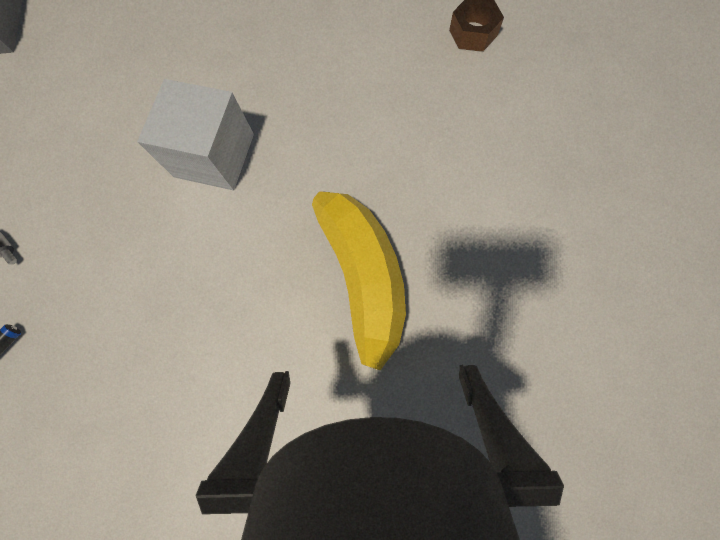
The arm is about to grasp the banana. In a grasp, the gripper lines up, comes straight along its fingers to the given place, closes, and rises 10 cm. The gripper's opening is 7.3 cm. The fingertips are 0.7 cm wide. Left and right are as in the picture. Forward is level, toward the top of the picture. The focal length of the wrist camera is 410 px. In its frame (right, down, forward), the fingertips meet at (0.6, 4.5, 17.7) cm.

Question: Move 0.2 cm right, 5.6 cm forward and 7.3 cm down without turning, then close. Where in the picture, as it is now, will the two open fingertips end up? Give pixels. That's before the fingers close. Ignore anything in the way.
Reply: (321, 285) and (435, 281)

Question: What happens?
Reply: It's held firmly, and lifts cleanly.
